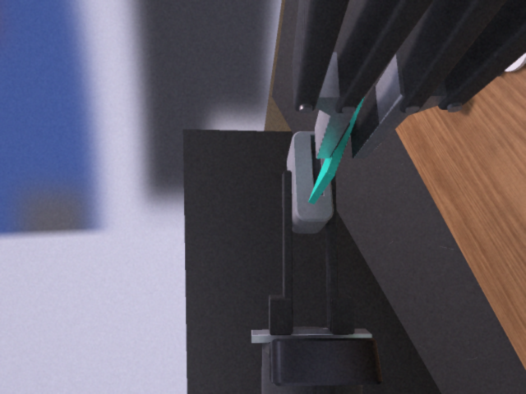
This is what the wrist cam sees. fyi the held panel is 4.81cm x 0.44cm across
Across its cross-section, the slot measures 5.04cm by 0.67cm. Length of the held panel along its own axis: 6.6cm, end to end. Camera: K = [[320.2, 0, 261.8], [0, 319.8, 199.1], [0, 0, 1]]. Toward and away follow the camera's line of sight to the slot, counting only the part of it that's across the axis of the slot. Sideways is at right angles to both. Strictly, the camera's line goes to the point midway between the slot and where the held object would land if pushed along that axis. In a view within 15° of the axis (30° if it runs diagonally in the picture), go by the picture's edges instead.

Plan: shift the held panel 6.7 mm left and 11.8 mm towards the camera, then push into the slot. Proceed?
Not yet. That move goes the wrong way. Swing the held panel's back end 7 degrees away from the camera, pivoting on its leading end. Twist it 23 degrees counterclockwise, as seen from its back end. Move the held panel 6.7 mm left and 11.8 mm away from the camera. Then slide it straight in.
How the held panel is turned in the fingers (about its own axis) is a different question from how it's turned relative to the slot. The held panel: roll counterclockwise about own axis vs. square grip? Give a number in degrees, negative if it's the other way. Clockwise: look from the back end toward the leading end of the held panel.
-23
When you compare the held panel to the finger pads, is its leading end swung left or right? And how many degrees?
0 degrees
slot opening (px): [316, 164]
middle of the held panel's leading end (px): [323, 172]
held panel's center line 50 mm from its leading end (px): [339, 143]
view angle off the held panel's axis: 21 degrees
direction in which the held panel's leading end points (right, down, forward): [0.01, 0.23, 0.97]
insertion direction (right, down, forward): [-0.03, 0.34, 0.94]
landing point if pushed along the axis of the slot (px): [319, 180]
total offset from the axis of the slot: 13.5 mm
